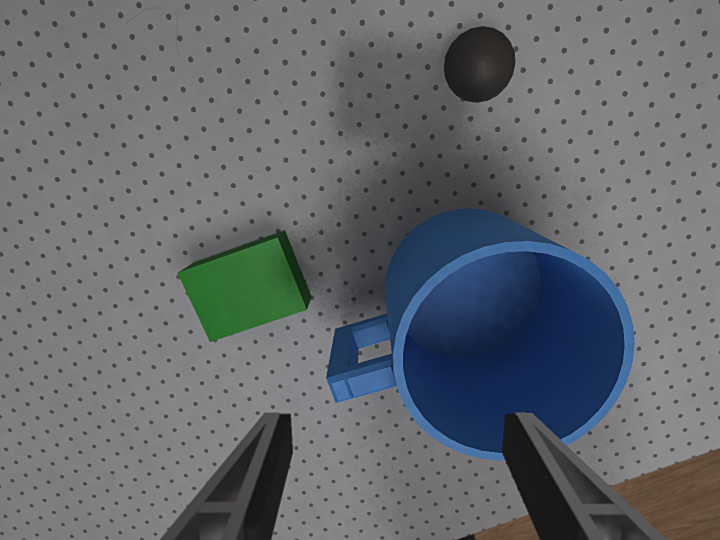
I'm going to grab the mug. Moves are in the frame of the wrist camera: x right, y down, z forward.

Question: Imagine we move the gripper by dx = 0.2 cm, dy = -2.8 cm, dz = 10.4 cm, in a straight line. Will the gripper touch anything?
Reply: No.
